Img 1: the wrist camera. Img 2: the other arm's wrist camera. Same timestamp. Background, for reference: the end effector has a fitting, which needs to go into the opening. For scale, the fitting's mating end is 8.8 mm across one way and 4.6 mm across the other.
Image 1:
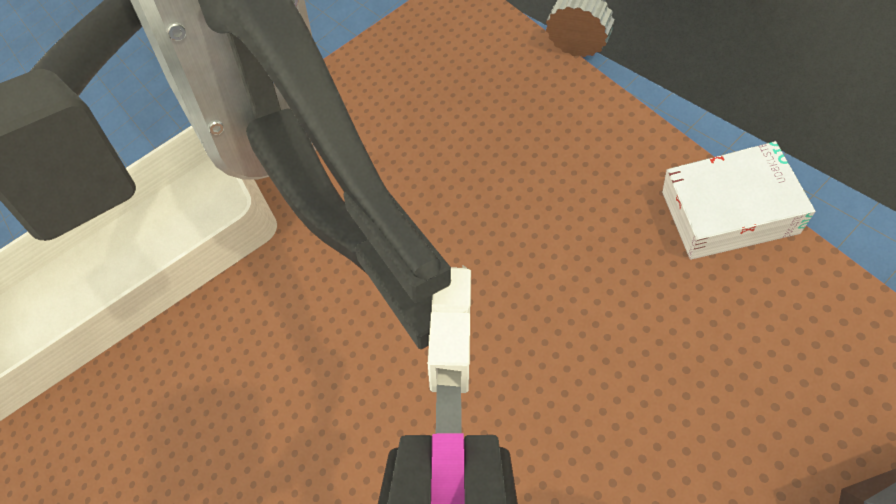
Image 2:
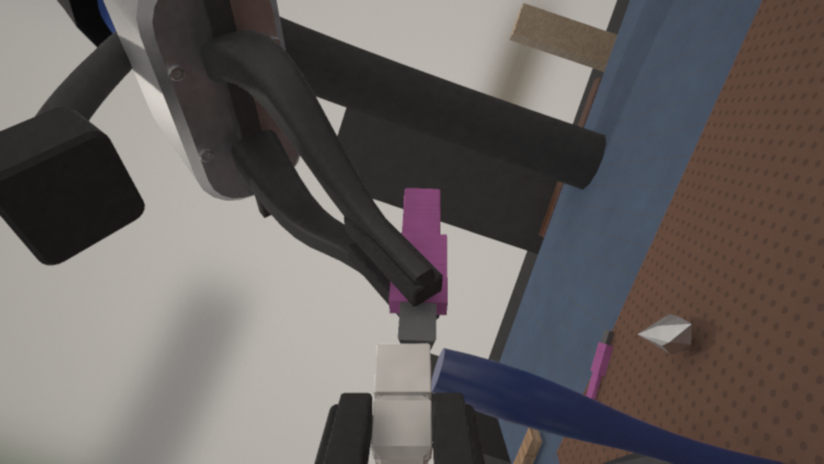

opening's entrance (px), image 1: [448, 379]
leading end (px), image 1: [449, 393]
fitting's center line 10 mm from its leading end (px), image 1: [449, 445]
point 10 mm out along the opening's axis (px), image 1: [446, 430]
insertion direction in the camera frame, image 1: [0.04, -0.76, 0.65]
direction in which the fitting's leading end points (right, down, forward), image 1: [0.00, -0.78, 0.62]
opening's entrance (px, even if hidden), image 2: [403, 351]
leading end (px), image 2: [416, 345]
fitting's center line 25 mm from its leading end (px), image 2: [419, 261]
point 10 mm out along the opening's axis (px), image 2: [404, 313]
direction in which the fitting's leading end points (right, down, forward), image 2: [-0.04, 0.72, -0.69]
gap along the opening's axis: 2 mm
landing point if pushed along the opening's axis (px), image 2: [416, 351]
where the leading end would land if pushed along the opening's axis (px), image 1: [449, 386]
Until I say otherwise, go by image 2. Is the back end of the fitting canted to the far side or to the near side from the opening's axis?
far side
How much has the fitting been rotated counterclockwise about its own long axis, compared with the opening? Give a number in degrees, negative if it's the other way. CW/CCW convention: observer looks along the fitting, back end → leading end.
1
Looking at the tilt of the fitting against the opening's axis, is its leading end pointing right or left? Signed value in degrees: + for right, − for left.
-2
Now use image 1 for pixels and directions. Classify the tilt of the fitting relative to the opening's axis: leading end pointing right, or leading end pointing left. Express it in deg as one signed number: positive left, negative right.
2
